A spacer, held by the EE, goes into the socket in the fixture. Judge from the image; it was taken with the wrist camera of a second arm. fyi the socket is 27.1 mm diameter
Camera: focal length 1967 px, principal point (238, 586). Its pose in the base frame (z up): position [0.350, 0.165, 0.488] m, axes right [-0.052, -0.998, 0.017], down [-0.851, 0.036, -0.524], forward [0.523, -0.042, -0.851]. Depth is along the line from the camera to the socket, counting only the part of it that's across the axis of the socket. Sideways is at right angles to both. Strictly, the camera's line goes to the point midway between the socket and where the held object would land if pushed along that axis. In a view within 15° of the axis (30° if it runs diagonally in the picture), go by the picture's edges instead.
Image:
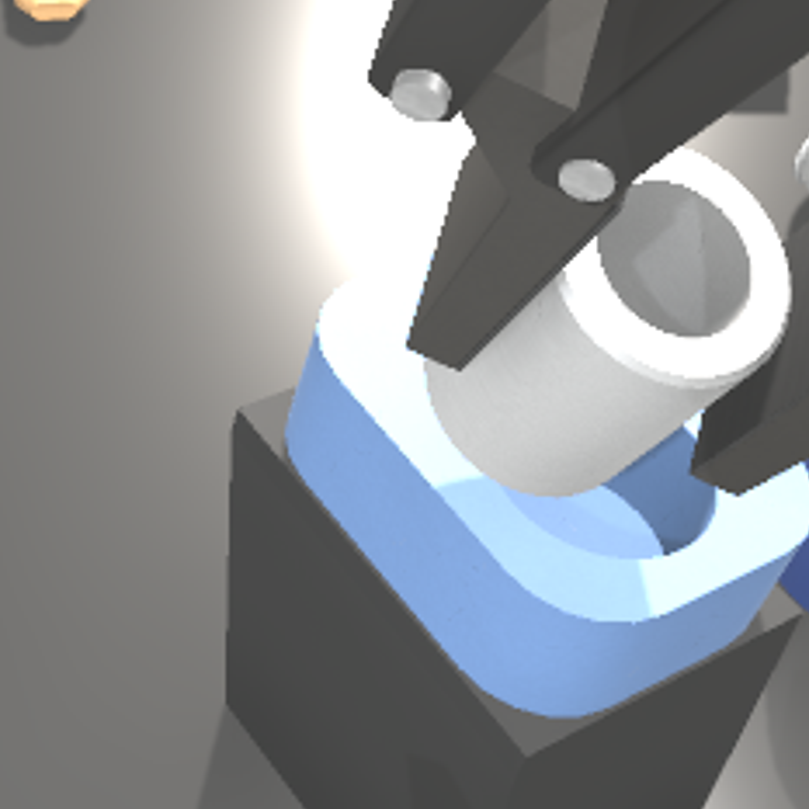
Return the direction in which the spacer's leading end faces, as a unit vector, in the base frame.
[0.23, 0.28, -0.93]

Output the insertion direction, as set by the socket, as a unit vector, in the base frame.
[-0.11, 0.18, -0.98]

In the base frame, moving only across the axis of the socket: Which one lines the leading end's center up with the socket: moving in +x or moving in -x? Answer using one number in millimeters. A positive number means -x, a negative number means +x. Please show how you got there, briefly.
Move right ≈ 10.6 mm, along [-0.47, -0.87, -0.11]
Move away from the camera ≈ 2.2 mm, along [0.87, -0.45, -0.18]
x: 10.6 × -0.47 + 2.2 × 0.87 = -3.1 mm
=> 3.1

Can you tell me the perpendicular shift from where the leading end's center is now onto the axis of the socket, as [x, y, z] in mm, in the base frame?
[-3.1, -10.2, -1.6]

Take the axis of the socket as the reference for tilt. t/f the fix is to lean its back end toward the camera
false

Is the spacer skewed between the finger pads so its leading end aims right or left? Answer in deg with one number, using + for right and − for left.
0

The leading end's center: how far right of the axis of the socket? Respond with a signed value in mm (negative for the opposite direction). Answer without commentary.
-10.6

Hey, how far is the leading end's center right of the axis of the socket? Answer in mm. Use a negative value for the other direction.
-10.6

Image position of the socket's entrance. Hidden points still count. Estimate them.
(602, 465)

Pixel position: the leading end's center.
(534, 385)

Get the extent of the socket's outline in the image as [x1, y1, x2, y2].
[487, 378, 717, 559]

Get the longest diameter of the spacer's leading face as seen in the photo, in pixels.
239 px

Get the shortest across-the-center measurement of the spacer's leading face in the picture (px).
196 px

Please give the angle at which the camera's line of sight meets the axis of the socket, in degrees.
47°

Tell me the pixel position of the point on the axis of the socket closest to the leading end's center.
(629, 413)

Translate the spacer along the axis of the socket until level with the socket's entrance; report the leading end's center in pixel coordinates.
(511, 438)

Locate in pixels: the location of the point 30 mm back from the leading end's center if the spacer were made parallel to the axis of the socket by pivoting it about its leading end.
(630, 172)
